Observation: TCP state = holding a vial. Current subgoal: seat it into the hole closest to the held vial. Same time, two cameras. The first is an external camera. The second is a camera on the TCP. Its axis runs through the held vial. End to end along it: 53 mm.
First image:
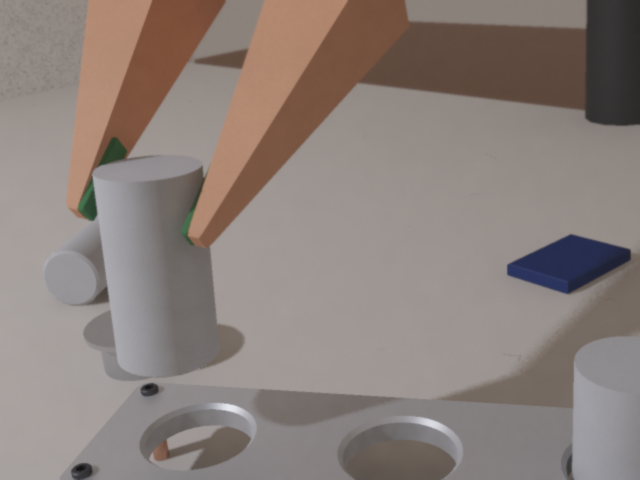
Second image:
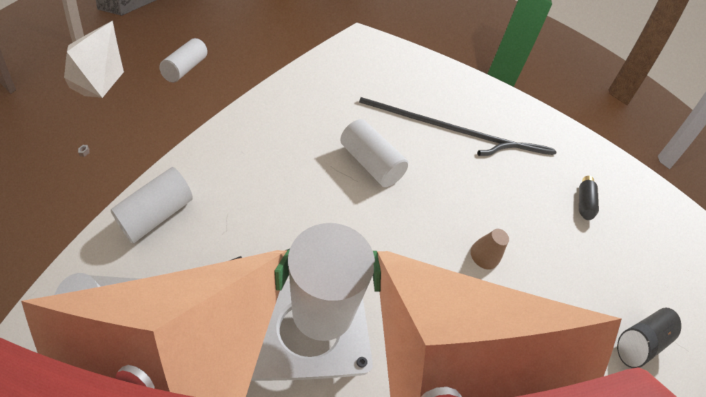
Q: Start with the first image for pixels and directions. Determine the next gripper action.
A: Swing the vial's top 3° to the left, pivoting on its leading end. Move the vial 4.3 mm to the right and 2.9 mm toward the viewer. Then push it straight in.

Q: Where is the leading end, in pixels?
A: (169, 356)

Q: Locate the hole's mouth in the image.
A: (198, 434)

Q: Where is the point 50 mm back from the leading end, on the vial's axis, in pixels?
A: (149, 178)

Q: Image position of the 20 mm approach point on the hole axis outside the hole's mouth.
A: (188, 372)

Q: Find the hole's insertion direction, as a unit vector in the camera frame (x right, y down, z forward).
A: [0.09, 0.93, 0.35]

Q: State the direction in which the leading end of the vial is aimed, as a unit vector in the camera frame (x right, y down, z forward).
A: [0.04, 0.95, 0.32]

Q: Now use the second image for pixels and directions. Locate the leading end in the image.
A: (322, 311)

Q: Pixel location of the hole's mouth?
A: (308, 327)

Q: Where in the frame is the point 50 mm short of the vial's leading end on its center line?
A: (331, 263)

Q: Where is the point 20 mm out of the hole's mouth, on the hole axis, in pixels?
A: (310, 314)

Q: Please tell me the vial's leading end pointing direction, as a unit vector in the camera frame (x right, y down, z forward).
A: [-0.13, 0.60, 0.79]

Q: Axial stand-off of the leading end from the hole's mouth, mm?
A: 24.4 mm

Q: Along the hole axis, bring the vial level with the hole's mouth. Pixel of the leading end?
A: (319, 328)

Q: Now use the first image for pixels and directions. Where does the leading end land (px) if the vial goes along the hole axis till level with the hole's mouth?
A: (182, 432)
